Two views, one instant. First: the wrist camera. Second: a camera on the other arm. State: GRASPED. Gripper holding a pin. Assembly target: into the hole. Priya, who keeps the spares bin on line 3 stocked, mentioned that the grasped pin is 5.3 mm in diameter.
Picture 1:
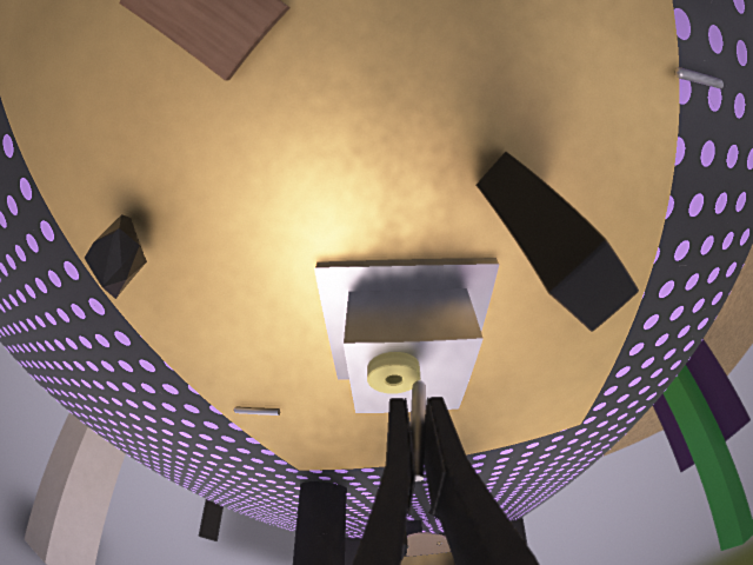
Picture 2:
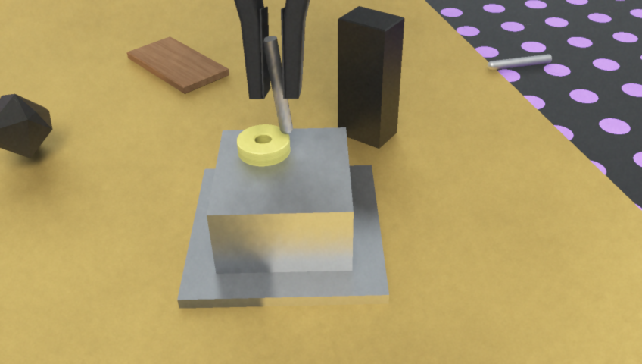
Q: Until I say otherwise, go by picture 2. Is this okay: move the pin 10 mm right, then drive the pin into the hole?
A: No. That move goes the wrong way. Tilt the pin's tail end 6.3 degrees right and 4.7 degrees closer to the camera, pivoting on its leading end. Move the pin 10 mm left. Then push it straight in.
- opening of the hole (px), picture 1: (394, 380)
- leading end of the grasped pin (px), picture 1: (419, 381)
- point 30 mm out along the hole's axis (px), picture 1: (397, 452)
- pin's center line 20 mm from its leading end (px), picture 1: (417, 426)
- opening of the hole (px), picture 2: (263, 138)
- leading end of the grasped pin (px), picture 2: (287, 133)
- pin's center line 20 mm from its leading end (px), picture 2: (278, 87)
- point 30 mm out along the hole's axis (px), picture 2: (257, 70)
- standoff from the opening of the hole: 2 mm
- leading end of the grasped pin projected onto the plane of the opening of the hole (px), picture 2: (287, 136)
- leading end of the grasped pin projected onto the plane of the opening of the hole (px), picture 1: (418, 378)
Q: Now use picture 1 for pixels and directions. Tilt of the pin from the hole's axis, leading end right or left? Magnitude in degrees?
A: 6.3 degrees right
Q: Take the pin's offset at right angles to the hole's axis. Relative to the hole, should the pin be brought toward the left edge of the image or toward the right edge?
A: It should be brought toward the left edge.
